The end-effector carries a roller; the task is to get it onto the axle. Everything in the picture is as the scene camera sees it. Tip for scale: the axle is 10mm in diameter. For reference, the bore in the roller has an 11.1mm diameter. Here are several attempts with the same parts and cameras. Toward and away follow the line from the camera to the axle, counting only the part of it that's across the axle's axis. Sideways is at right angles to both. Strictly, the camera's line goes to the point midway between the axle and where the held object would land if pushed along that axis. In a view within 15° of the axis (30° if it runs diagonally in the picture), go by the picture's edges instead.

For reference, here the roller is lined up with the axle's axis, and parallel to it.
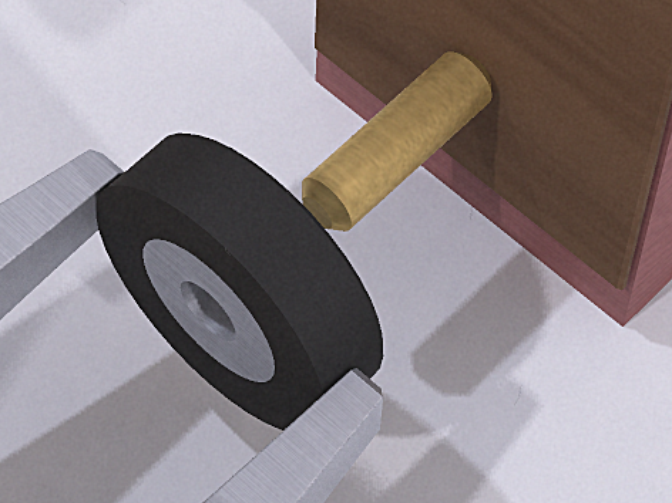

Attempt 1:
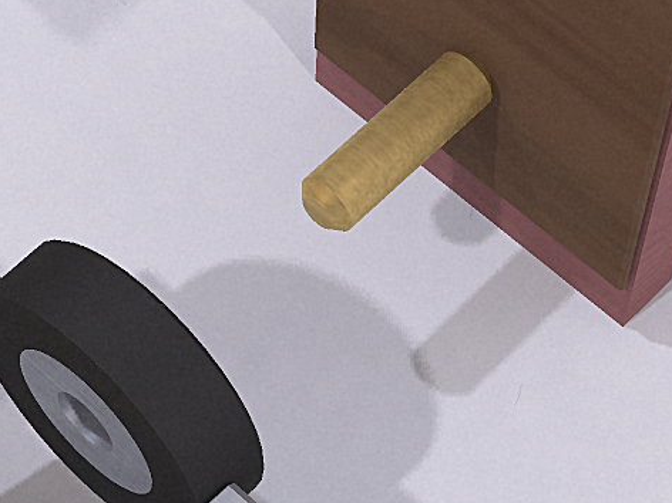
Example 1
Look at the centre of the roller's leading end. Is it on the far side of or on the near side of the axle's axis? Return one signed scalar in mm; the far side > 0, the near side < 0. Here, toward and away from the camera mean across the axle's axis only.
-0.3

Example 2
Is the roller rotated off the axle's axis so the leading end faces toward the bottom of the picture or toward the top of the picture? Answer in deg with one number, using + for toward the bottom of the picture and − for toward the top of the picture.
0
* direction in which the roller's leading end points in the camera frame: [0.69, -0.61, 0.39]
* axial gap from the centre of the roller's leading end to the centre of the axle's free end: 34.2 mm

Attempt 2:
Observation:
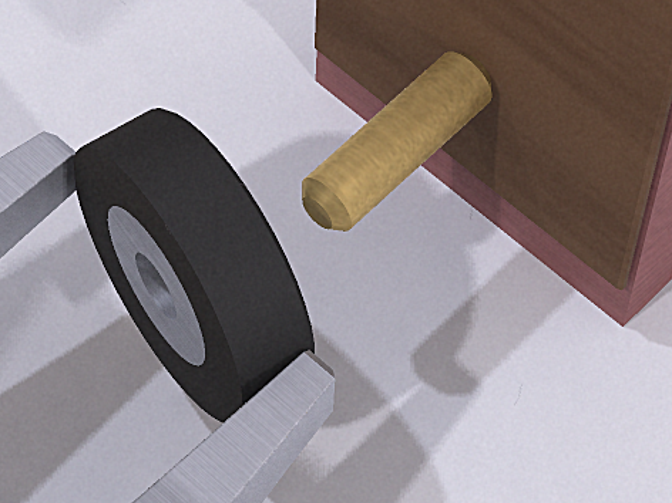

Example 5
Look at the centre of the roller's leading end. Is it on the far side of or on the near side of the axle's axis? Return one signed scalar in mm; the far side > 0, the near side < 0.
5.5

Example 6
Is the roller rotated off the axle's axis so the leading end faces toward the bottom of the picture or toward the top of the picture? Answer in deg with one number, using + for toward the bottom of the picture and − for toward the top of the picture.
12
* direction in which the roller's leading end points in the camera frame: [0.83, -0.46, 0.31]
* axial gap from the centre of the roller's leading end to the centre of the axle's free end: 11.2 mm

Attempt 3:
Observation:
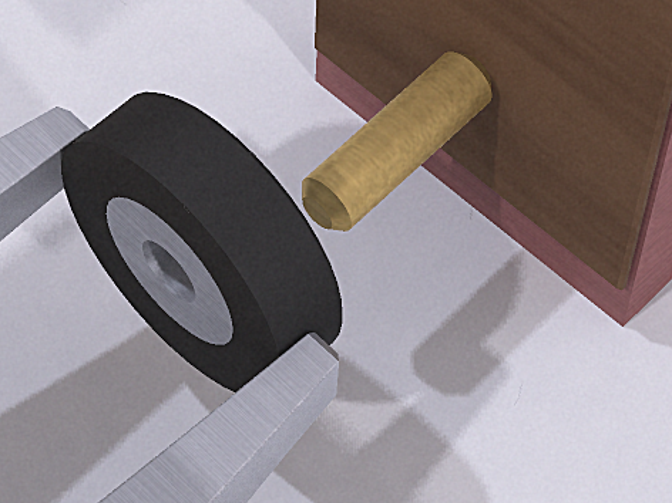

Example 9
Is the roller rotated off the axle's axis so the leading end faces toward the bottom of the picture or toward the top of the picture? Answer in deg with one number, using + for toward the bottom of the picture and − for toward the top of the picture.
2
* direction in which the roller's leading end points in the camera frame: [0.71, -0.59, 0.38]
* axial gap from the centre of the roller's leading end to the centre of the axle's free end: 10.5 mm

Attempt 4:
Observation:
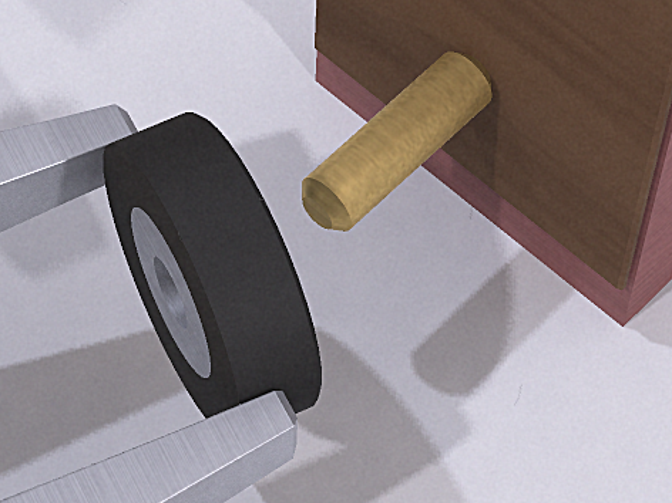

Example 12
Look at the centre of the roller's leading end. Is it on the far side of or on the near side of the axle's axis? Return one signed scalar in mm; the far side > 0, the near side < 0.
-3.4

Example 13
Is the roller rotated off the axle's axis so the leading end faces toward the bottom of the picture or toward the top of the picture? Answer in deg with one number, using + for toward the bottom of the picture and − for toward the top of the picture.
18
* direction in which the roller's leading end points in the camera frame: [0.89, -0.37, 0.25]
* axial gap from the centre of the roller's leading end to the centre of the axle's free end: 13.5 mm

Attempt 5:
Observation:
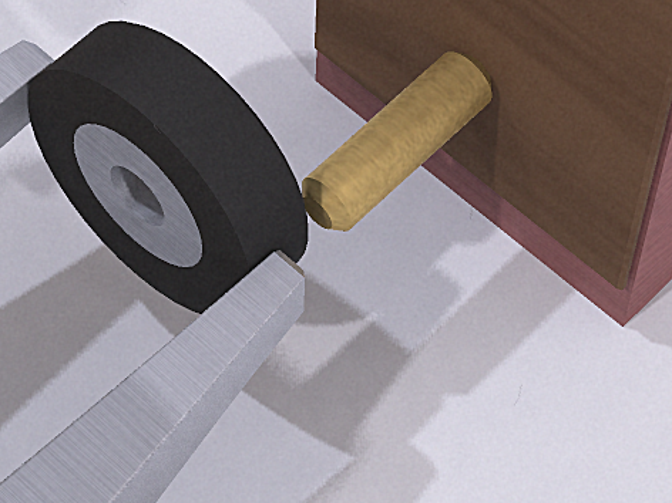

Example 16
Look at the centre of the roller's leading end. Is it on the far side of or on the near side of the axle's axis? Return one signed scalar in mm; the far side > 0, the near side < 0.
8.0

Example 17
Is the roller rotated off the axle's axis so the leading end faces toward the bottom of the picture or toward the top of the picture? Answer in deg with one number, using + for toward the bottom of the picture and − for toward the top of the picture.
0
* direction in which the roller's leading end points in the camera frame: [0.68, -0.60, 0.42]
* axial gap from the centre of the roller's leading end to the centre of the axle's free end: 3.5 mm

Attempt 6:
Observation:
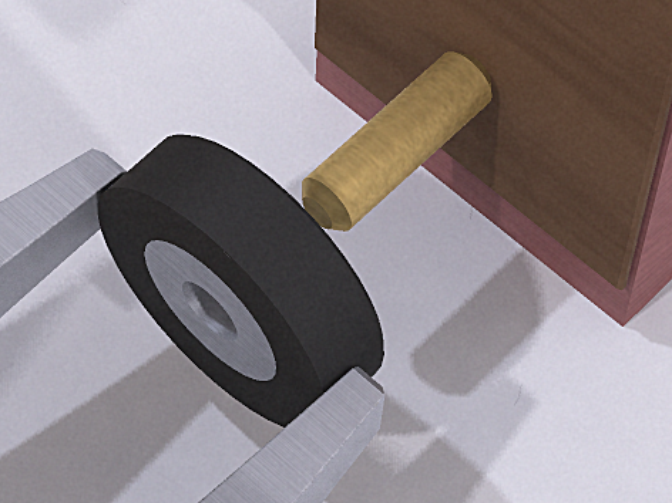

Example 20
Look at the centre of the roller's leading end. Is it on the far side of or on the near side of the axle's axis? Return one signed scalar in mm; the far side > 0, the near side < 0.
1.4

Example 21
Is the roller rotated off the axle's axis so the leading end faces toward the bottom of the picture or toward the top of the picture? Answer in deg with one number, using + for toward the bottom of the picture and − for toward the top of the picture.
0
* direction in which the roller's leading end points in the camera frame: [0.69, -0.62, 0.37]
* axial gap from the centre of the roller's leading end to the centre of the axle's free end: 9.0 mm

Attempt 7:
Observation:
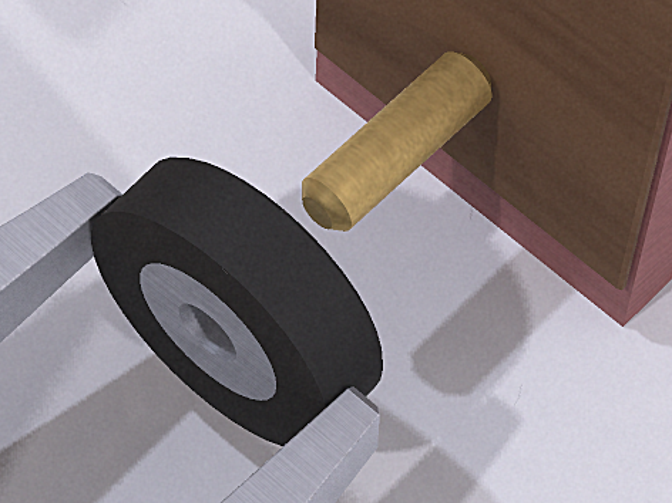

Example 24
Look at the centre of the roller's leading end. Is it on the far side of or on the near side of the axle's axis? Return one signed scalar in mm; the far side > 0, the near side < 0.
4.5

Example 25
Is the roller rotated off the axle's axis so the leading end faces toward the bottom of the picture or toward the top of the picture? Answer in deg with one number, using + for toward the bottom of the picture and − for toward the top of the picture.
-2
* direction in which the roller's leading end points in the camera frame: [0.65, -0.64, 0.41]
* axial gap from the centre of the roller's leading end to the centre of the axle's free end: 10.5 mm
